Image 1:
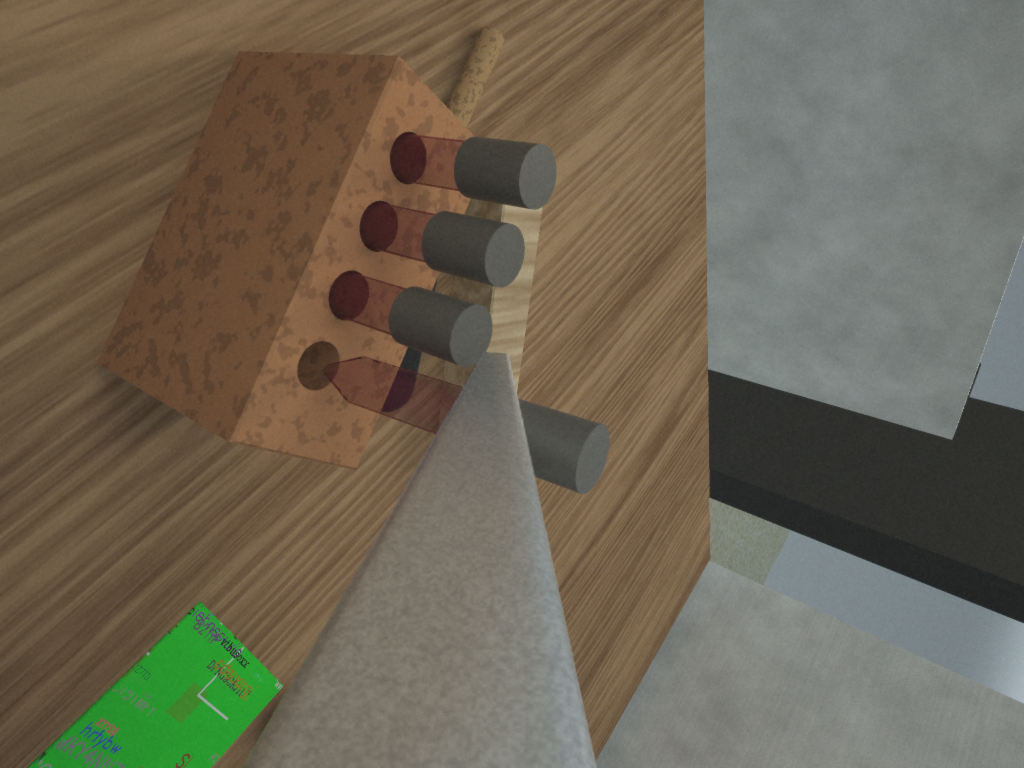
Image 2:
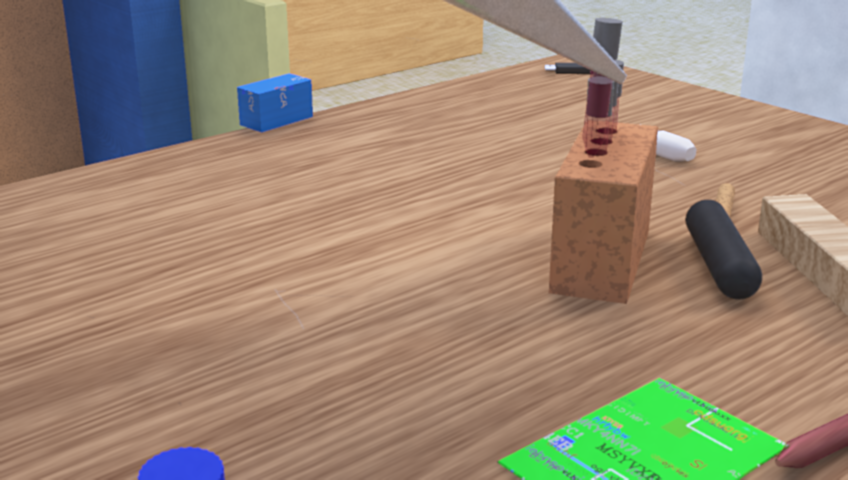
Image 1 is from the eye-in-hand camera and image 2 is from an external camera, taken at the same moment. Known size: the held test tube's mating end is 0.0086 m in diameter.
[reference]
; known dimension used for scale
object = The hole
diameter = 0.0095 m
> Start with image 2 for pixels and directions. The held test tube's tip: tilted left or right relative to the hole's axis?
left
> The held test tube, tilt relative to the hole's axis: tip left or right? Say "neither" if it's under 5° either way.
neither
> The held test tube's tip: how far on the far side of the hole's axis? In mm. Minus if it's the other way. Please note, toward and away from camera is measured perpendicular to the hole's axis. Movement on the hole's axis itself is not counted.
0.0
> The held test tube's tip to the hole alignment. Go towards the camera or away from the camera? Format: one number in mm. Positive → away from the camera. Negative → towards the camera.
0.0
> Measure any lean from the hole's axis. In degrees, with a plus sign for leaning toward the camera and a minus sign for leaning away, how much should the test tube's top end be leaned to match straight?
+2.9°
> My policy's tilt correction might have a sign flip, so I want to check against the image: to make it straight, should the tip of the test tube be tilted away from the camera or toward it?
The tip should be tilted away from the camera.
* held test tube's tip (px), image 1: (328, 369)
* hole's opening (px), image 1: (319, 366)
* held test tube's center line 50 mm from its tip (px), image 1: (569, 451)
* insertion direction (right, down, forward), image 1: [-0.79, -0.29, 0.55]
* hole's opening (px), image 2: (590, 163)
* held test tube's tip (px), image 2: (590, 157)
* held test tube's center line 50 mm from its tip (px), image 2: (607, 30)
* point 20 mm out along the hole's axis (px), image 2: (593, 115)
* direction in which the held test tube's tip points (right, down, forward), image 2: [-0.07, 0.92, 0.37]
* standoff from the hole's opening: 2.7 mm
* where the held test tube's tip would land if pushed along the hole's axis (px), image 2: (590, 163)
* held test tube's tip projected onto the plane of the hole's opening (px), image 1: (318, 365)
